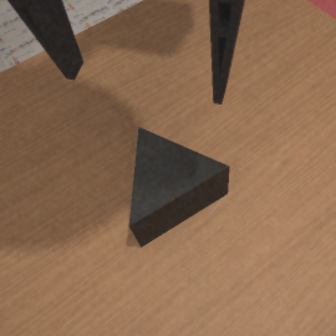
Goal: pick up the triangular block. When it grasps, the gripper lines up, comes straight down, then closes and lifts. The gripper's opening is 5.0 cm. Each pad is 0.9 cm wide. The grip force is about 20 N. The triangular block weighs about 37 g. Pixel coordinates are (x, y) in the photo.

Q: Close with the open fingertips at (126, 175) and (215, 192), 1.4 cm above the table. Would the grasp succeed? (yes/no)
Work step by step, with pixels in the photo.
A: Way in: a finger hits the triangular block at (221, 171).
Answer: no
